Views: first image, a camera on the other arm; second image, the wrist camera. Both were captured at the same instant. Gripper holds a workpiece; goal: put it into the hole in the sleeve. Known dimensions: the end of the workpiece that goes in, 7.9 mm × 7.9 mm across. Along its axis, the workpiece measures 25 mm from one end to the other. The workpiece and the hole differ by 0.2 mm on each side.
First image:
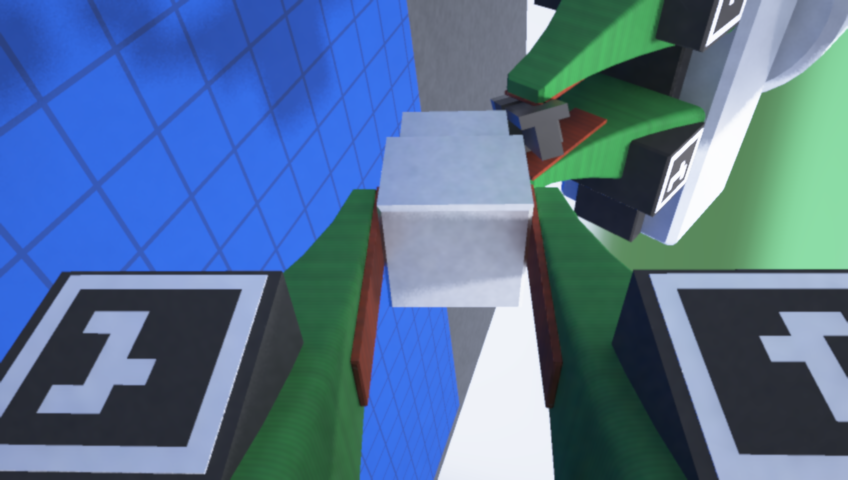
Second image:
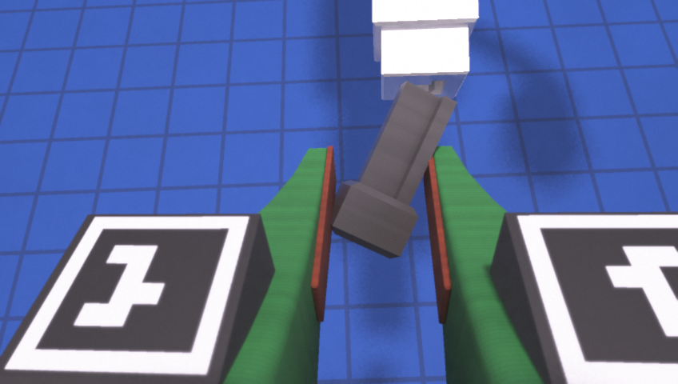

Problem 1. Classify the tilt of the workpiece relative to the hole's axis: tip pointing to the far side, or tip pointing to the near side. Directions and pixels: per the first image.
near side

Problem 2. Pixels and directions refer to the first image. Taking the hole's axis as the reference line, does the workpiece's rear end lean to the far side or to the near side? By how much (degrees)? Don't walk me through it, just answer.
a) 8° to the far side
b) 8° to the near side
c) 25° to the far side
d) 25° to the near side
c

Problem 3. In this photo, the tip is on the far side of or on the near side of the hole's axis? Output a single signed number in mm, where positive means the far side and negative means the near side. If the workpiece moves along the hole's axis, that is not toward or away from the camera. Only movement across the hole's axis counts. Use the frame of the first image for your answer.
+2.9

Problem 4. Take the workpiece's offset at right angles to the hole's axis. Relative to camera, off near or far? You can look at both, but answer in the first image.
Far

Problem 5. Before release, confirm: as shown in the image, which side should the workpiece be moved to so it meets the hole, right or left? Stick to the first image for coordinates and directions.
Left

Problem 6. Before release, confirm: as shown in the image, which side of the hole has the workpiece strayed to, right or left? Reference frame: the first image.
Right

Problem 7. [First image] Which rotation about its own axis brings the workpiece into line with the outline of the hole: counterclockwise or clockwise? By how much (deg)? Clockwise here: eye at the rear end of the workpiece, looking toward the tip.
counterclockwise, 14°

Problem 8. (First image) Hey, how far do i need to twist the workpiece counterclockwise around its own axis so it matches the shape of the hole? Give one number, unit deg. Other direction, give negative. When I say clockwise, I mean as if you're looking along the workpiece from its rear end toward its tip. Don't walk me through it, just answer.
+14

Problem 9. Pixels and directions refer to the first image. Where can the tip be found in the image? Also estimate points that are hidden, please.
(548, 134)

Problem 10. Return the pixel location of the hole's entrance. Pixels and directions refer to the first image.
(454, 152)

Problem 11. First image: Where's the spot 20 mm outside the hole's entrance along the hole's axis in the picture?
(453, 88)

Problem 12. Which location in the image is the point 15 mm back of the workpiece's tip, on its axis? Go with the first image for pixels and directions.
(531, 123)

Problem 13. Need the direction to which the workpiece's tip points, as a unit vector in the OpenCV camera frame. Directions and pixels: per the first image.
[0.00, 0.31, -0.95]

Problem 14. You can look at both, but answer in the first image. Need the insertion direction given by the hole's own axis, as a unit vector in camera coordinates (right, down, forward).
[-0.03, 0.68, -0.73]

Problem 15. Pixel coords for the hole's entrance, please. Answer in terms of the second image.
(421, 88)

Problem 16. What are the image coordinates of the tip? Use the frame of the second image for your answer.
(426, 94)

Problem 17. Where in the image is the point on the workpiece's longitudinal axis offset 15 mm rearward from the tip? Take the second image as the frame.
(385, 180)

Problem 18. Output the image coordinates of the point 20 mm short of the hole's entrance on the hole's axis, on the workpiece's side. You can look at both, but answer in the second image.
(423, 192)

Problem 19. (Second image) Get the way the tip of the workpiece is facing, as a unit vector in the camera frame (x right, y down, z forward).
[0.42, -0.91, 0.00]

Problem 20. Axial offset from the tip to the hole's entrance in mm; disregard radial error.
5.8 mm

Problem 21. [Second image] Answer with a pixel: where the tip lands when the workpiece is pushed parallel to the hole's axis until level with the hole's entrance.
(425, 58)

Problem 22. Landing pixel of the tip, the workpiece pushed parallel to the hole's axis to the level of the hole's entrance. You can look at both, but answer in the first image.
(552, 155)
